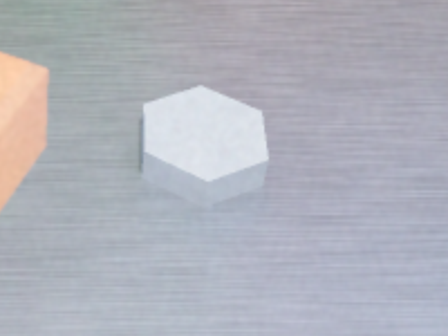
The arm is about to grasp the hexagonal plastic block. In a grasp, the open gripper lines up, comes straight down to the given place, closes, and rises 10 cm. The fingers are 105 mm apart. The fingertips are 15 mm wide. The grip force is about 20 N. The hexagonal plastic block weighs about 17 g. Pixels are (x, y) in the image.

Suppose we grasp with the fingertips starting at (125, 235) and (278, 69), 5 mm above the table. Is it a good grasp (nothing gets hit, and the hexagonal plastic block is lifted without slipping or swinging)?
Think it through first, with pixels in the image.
Way in: clear.
The fingers overlap it by 8 mm from their tips.
Width at the pads: 41 mm
Once gripped, the pads press on it head-on.
Weight: about 17 g
Center of mass: (202, 144), 2 mm horizontally from the middle of where it's gripped
The pads can hold that.
Answer: Yes
